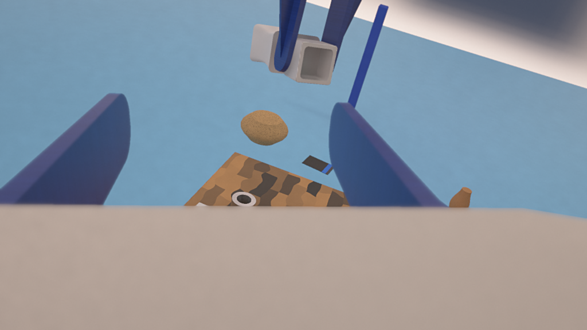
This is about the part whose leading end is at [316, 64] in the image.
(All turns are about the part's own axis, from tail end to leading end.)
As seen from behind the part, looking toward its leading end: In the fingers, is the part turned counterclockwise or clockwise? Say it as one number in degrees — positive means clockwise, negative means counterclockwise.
5
